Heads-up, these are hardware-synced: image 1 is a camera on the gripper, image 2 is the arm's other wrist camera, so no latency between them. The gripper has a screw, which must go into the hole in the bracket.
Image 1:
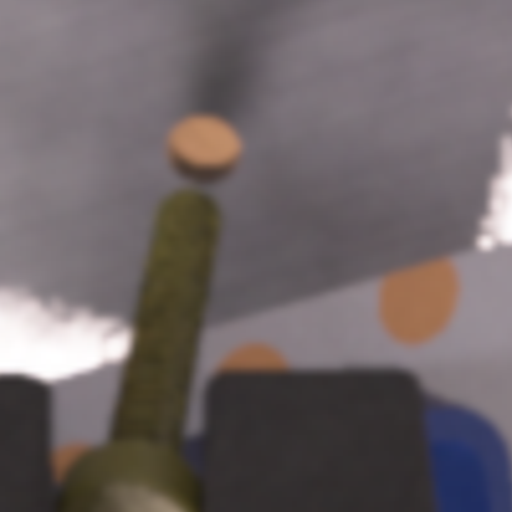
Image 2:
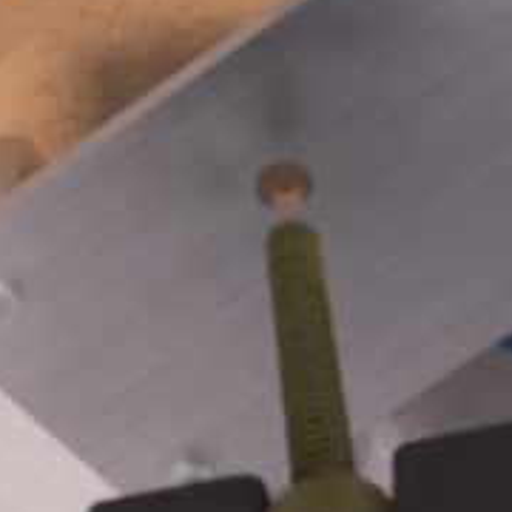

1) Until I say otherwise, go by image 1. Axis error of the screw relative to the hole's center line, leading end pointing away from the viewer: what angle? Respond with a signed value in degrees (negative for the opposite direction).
0
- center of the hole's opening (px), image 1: x=203, y=151
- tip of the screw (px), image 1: x=189, y=215
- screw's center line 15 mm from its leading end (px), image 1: x=162, y=353
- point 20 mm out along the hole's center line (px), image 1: x=167, y=326
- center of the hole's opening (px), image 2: x=284, y=185
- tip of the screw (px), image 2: x=292, y=240
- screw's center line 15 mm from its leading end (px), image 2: x=309, y=370
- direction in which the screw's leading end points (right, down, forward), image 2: [-0.17, -0.49, 0.86]
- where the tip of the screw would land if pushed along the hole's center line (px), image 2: x=284, y=184
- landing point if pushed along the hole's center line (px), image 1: x=202, y=153
